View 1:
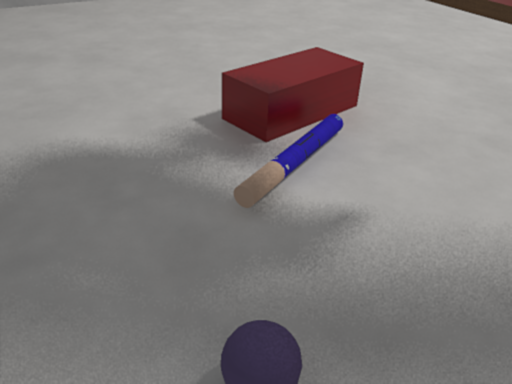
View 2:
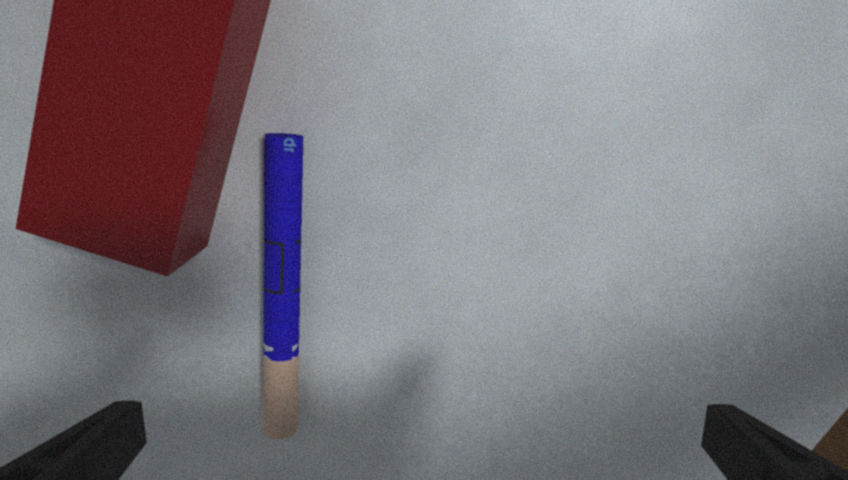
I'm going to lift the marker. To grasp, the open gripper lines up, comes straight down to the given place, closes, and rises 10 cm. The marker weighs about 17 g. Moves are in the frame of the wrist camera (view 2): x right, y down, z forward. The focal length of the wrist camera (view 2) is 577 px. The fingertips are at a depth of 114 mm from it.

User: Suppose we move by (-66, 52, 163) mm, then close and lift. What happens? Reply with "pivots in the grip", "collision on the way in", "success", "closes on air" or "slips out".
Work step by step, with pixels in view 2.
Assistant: Open fingertips: (172, 423) and (401, 424)
Their height above the table: 8 mm
Way in: clear.
The fingers overlap it by 8 mm from their tips.
Width at the pads: 16 mm
Once gripped, the pads press on it head-on.
Weight: about 17 g
Center of mass: (282, 293), 67 mm horizontally from the middle of where it's gripped
The pads can hold that.
Answer: success

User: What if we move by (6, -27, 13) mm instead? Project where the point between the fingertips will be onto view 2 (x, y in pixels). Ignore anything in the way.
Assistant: (451, 279)

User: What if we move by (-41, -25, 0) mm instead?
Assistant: (216, 296)

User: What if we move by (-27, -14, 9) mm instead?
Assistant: (298, 344)

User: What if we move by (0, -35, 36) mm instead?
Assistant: (424, 245)
